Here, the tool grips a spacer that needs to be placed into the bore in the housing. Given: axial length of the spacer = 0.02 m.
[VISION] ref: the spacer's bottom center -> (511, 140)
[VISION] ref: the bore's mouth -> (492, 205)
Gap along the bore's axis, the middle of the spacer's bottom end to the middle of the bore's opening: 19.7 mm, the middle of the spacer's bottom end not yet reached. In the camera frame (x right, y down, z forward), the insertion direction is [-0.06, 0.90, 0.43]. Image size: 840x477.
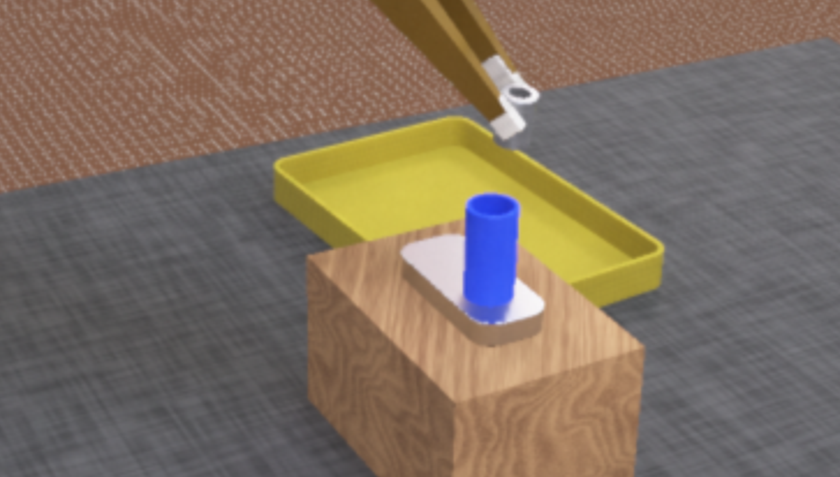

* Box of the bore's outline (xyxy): [470, 195, 514, 215]
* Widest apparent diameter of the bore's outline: 44 px
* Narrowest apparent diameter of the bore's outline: 20 px
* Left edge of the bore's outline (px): (470, 204)
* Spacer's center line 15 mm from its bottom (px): (517, 105)
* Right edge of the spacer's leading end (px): (530, 143)
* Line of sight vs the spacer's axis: 61 deg
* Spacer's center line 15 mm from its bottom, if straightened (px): (513, 103)
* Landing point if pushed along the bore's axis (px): (509, 187)
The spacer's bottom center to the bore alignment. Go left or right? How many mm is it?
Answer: 5.8 mm left
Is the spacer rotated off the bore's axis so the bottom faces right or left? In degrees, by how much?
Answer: 6 deg left
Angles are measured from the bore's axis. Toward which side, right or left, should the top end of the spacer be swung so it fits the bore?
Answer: left
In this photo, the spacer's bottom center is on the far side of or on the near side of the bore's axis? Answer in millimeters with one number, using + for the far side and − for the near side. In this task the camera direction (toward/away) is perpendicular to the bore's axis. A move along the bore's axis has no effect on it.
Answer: 15.0
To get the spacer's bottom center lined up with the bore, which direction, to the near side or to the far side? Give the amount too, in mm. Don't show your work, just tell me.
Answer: 15.0 mm to the near side
